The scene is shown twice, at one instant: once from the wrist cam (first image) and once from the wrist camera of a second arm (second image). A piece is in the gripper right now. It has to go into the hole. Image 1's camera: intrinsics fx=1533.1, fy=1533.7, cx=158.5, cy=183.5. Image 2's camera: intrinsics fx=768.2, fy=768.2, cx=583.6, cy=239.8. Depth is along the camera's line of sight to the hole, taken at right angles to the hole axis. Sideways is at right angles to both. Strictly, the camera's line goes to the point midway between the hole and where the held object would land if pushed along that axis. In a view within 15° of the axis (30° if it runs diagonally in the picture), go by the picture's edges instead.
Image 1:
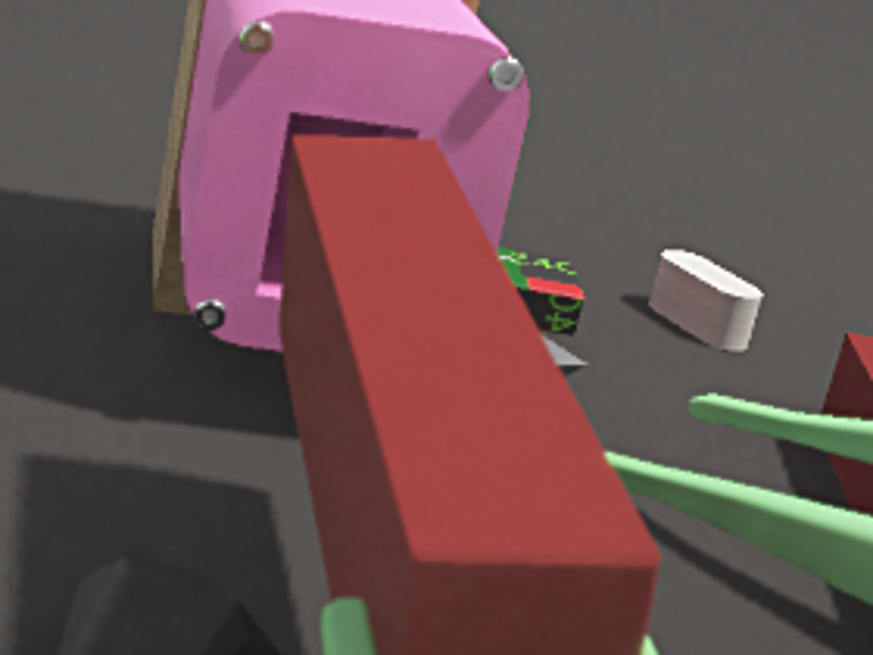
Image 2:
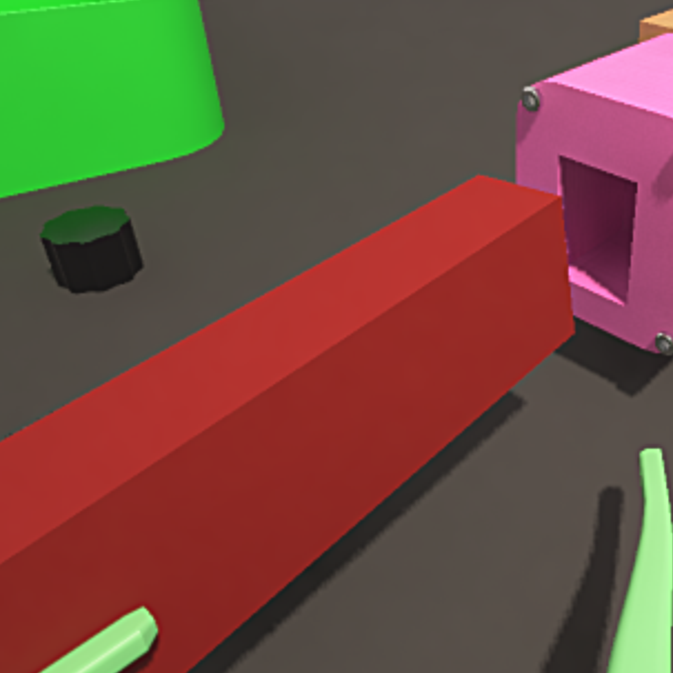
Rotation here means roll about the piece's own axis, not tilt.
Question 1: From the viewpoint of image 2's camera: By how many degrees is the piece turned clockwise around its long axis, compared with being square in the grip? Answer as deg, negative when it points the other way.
2

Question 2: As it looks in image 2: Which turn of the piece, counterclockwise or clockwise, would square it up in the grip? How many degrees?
Counterclockwise, 2 degrees

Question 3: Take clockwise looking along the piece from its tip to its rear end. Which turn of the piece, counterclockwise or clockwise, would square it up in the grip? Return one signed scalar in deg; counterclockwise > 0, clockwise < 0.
-2

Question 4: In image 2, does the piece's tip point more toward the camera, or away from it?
Away
